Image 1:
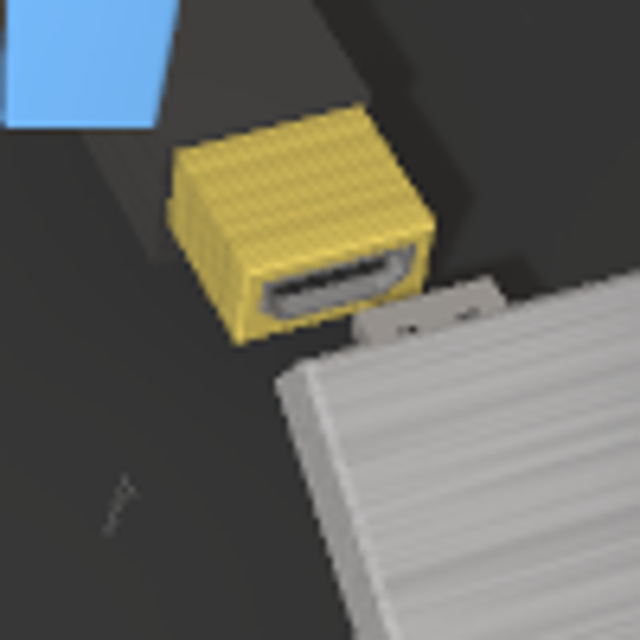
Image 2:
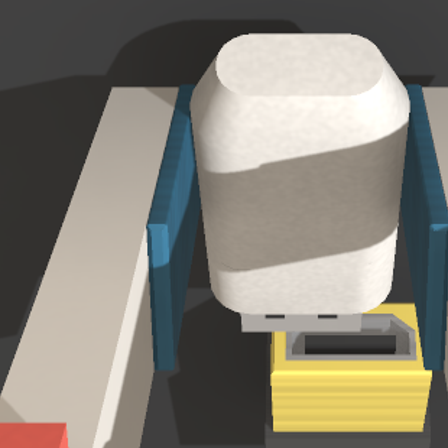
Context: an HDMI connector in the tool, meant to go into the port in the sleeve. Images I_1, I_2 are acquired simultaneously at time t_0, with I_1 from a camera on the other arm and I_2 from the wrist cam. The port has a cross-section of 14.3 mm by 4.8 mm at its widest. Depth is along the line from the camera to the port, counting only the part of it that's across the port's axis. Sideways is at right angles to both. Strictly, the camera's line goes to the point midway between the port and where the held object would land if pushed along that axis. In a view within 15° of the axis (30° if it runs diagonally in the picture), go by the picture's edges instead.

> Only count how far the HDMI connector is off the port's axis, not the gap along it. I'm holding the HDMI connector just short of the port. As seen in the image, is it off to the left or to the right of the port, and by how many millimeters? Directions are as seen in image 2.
To the left, 6.0 mm
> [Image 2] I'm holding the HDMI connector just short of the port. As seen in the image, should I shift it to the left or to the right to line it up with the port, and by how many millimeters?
To the right, 6.0 mm
